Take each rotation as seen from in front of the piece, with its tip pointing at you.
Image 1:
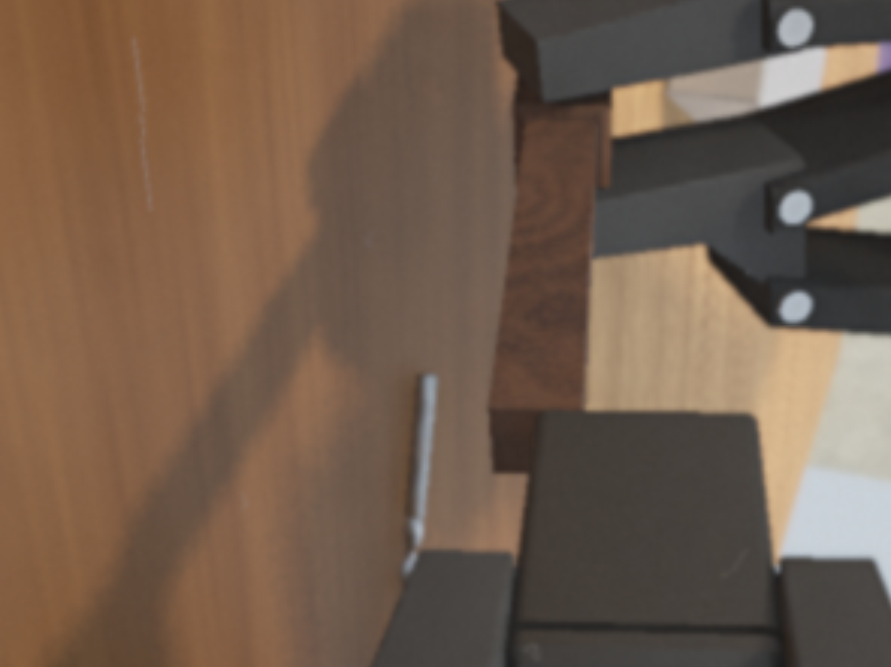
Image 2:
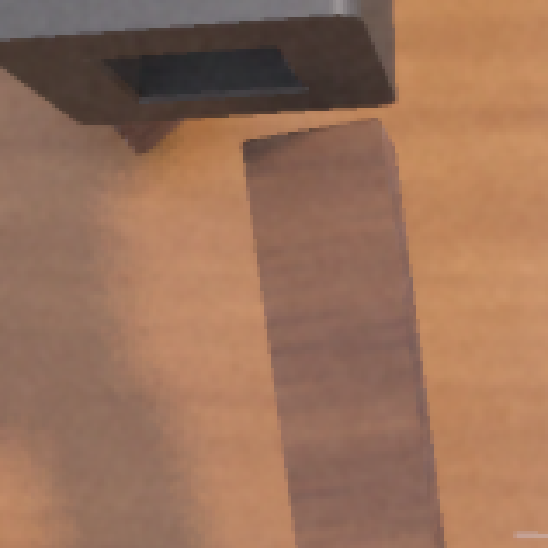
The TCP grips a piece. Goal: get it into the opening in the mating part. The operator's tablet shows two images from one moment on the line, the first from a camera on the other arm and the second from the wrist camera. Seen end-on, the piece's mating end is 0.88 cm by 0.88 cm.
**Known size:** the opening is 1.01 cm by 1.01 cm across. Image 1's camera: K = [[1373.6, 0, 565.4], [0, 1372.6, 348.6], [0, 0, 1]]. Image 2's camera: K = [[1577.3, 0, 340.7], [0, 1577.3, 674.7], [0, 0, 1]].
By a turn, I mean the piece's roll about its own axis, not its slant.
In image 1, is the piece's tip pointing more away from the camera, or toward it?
toward
